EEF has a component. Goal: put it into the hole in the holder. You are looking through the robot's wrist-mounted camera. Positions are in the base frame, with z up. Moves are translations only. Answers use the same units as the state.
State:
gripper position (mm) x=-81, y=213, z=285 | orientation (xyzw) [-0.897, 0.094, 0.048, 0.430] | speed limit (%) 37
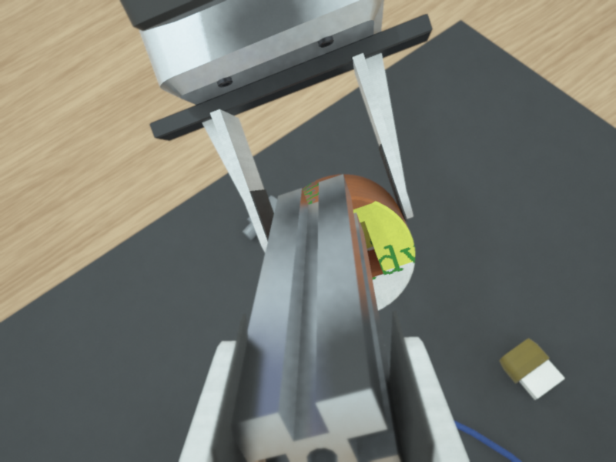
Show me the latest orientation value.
[-0.897, 0.094, 0.048, 0.430]
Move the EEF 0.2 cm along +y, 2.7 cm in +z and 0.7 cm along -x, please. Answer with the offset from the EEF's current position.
x=-7, y=2, z=27
